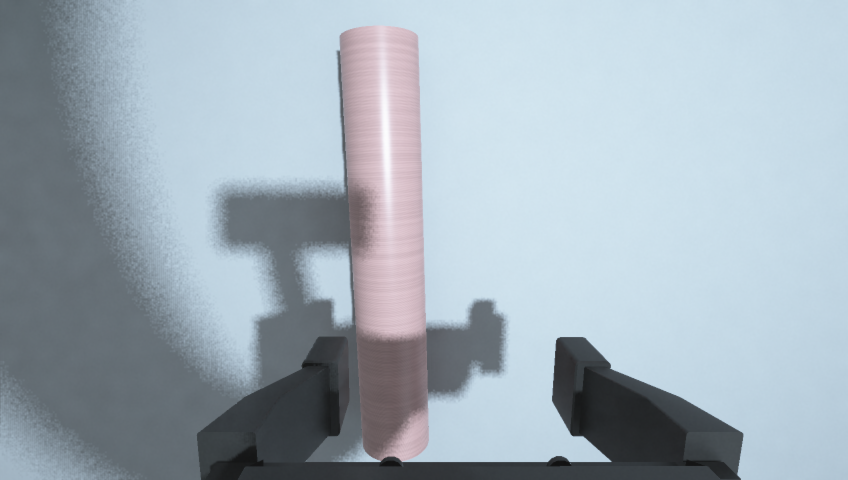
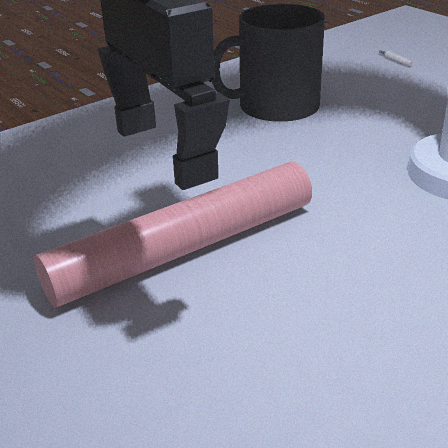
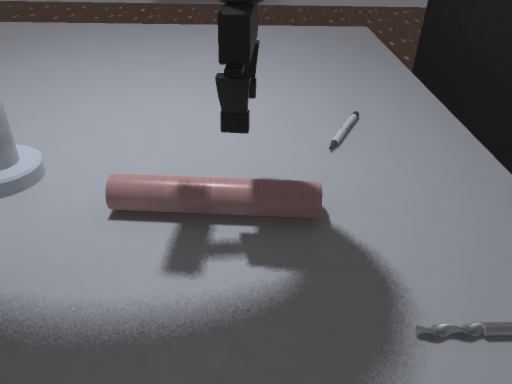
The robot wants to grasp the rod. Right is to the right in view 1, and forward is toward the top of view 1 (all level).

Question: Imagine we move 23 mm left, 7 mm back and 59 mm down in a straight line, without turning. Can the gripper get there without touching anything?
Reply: Yes.
